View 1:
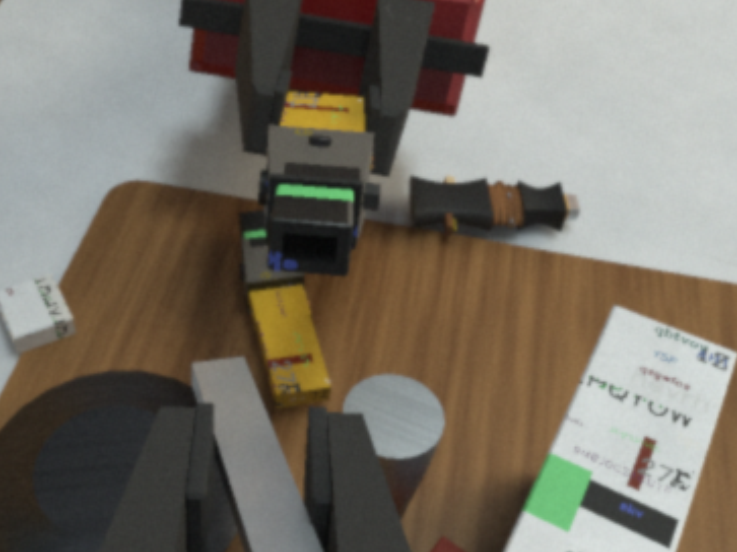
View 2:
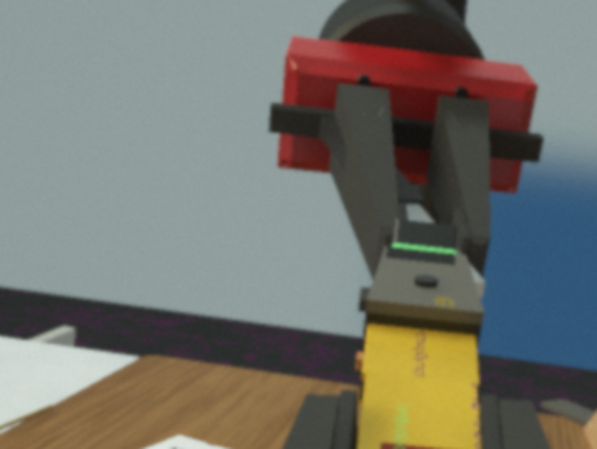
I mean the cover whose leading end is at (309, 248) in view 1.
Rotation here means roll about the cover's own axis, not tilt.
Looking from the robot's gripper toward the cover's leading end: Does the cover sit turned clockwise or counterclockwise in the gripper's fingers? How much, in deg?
Clockwise, 5.6°
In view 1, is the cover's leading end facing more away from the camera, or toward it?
Toward
